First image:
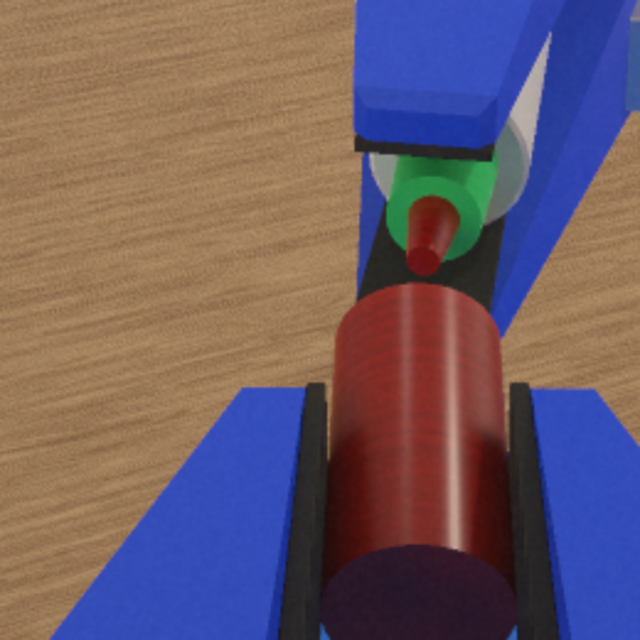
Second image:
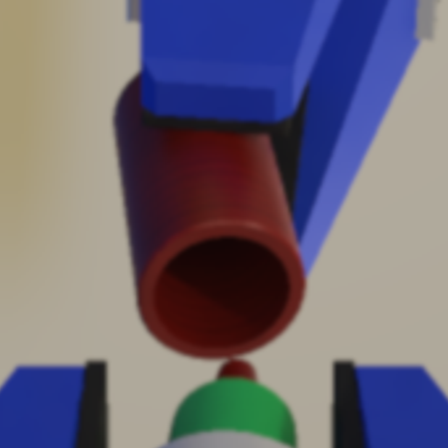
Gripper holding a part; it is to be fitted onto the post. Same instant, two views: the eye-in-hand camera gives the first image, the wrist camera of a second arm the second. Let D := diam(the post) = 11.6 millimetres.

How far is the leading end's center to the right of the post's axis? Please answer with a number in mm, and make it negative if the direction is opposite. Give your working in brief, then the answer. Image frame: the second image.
Leading end at (222, 293), post at (237, 376)
Gap along the axis ≈ 12.1 mm
Pushed straight on, it lands at (216, 364)
Its miss has a component of 21.9 px to the left
Scale that way ≈ 11.49 px/mm
Offset = 21.9 / 11.49 = 1.9 mm
Final answer: -1.9
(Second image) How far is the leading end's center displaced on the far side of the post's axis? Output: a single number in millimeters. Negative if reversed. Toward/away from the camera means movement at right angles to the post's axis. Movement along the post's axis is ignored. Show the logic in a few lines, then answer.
The second image: leading end at (222, 293), post at (237, 376)
The first image: leading end at (417, 344), post at (423, 261)
Let g be the gap along the axis, d the offset away from the second image's camera, and s the offset to the right in the second image
s ≈ -1.9 mm
In the second image it looks 7.3 mm out along the axis: 0.53 g - 0.85 d - 0.01 s = 7.3
In the first image it looks 7.8 mm out along the axis: 0.53 g + 0.22 d - 0.81 s = 7.8
Solving: g = 12.2 mm, d = -1.0 mm
Final answer: -1.0
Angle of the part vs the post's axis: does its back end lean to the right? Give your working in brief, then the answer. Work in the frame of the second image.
Leading end at (222, 293)
20 mm back along its center line: (197, 172)
If it were straight, that would be at (230, 195)
The difference has a component of 33.8 px to the left
At about 9.65 px/mm, that's 33.8 / 9.65 = 3.5 mm
Its back end leans asin(3.5 / 20) = 10° that way, so its leading end points to the right
Final answer: no
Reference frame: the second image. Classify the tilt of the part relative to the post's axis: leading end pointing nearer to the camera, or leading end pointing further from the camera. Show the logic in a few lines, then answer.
Leading end at (222, 293)
20 mm back along its center line: (197, 172)
If it were straight, that would be at (230, 195)
The difference has a component of 22.6 px nearer to the camera
At about 8.77 px/mm, that's 22.6 / 8.77 = 2.6 mm
Its back end leans asin(2.6 / 20) = 7° that way, so its leading end points further from the camera
Final answer: further
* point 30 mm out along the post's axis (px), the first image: (376, 443)
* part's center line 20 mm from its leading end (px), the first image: (418, 509)
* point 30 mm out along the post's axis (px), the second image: (247, 215)
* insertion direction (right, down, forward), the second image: [-0.04, 0.28, -0.96]
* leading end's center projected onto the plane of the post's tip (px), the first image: (433, 277)
